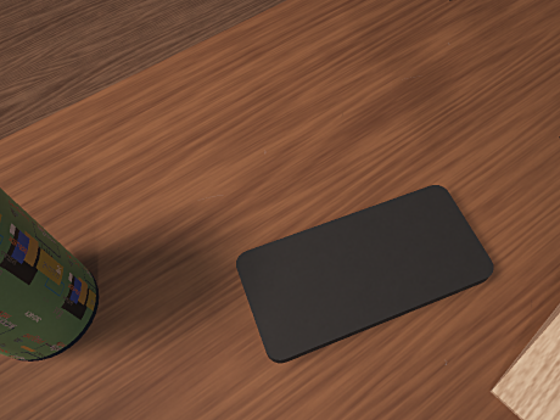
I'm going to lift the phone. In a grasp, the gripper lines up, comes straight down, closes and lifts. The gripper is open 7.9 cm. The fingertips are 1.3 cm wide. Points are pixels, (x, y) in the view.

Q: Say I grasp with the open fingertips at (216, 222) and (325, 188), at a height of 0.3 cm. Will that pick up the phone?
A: No
